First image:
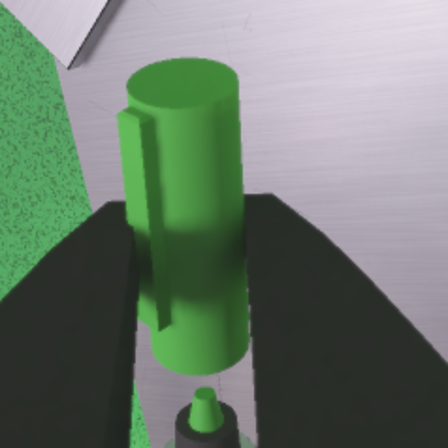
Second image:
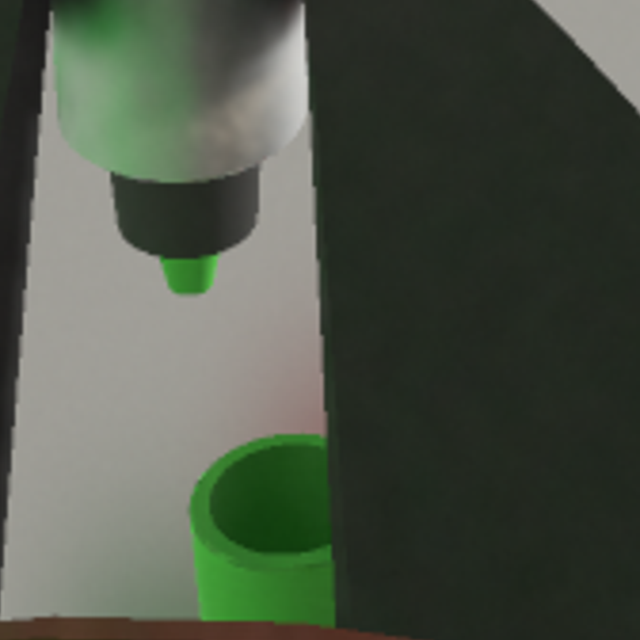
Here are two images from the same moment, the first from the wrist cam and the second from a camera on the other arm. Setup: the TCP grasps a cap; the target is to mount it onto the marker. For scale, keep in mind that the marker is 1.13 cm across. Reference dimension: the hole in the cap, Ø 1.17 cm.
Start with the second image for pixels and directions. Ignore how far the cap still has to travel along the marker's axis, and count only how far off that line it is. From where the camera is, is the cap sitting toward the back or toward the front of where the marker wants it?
front

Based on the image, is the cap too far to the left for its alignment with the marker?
No

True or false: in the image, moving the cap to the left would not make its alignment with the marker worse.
True

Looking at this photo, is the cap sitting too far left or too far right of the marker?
It's sitting too far right.

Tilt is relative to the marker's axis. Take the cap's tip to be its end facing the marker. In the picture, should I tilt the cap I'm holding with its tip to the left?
No

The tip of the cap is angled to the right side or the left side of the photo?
It is angled to the left side.
